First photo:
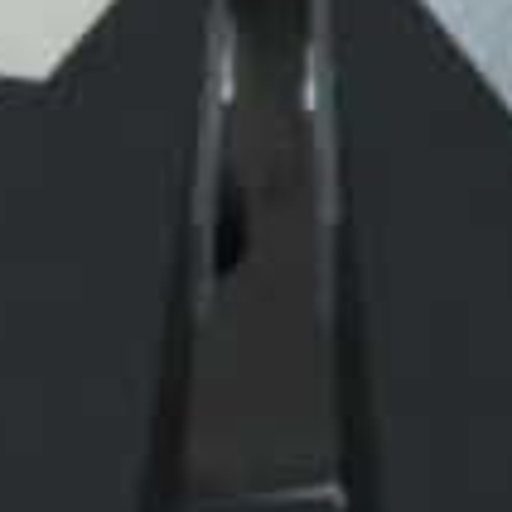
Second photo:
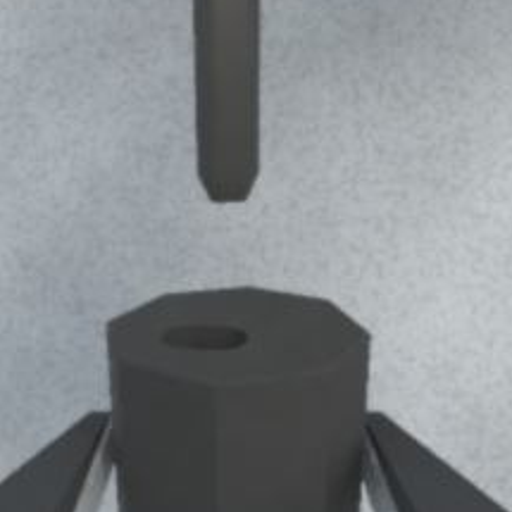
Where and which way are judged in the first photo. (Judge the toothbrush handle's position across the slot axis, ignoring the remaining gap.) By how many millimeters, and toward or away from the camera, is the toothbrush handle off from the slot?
3.0 mm toward the camera.
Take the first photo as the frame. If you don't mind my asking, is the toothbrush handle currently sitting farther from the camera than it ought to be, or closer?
closer
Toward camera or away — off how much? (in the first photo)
3.0 mm toward the camera.
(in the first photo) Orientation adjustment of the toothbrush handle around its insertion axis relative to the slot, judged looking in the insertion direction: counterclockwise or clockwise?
clockwise
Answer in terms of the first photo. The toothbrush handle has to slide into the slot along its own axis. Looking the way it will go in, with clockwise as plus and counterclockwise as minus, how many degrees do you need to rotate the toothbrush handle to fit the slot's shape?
+21.1°
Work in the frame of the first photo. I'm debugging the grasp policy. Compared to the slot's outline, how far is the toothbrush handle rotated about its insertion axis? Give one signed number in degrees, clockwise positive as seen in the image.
-21.1°
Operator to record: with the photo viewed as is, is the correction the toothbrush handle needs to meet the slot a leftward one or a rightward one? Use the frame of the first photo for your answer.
Leftward
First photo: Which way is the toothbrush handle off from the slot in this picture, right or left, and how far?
Right, 6.2 mm
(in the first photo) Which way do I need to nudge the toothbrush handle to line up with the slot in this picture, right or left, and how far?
Left, 6.2 mm
